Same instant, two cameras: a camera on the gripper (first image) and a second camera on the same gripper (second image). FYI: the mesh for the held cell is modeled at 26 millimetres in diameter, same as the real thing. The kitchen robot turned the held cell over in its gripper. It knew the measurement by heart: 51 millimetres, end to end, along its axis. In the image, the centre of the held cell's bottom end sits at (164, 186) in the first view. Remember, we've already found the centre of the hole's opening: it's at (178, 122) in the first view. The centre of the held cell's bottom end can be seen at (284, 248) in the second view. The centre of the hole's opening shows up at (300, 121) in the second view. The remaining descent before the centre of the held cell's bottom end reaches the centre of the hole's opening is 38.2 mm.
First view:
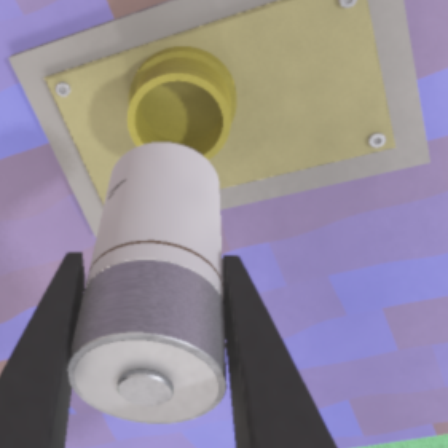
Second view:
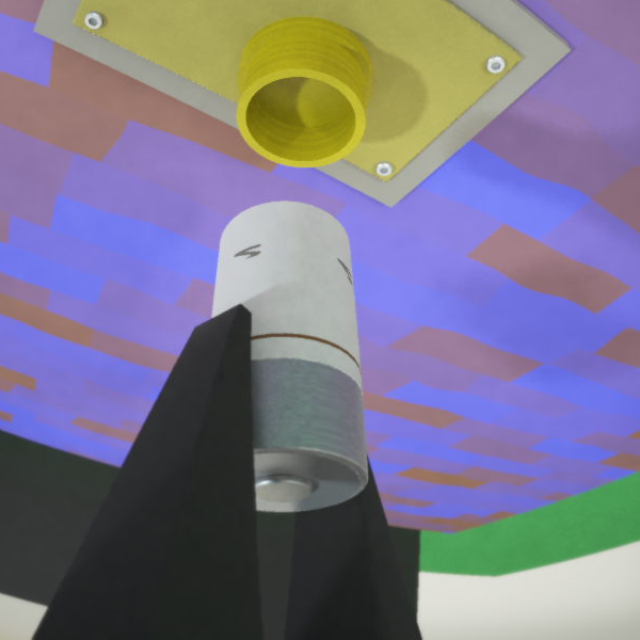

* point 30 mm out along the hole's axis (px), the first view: (169, 172)
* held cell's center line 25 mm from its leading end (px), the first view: (156, 266)
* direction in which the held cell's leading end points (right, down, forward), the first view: [0.10, -0.58, 0.81]
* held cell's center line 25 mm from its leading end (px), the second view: (283, 351)
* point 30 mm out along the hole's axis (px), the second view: (290, 214)
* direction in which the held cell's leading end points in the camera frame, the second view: [0.03, -0.69, 0.73]
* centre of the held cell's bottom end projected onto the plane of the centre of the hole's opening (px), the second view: (298, 124)
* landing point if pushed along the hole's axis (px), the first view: (176, 119)

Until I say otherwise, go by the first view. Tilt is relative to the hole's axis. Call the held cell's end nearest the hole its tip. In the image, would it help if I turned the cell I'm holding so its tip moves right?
Yes

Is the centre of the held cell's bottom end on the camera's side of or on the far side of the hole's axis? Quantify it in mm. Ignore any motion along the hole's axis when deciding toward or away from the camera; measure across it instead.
1.0 mm to the camera's side

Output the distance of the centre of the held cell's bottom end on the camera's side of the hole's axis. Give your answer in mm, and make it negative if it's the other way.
1.0

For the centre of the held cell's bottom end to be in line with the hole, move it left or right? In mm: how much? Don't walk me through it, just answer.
0.6 mm right

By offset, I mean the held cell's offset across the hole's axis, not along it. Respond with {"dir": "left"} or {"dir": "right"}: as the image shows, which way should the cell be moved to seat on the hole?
{"dir": "right"}

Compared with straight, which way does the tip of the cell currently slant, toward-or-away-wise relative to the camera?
Toward the camera

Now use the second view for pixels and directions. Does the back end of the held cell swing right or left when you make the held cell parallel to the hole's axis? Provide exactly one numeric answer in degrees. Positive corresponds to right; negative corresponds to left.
-4

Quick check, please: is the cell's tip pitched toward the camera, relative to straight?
No

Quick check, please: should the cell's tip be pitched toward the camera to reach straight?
Yes
